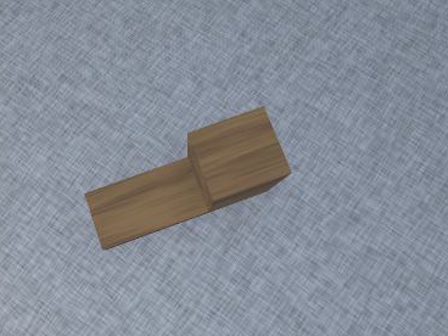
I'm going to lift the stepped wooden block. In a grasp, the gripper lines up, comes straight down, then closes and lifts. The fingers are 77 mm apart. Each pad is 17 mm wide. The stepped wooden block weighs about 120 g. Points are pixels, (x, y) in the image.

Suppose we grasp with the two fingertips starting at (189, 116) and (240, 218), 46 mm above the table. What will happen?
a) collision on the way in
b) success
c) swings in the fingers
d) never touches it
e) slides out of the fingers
b
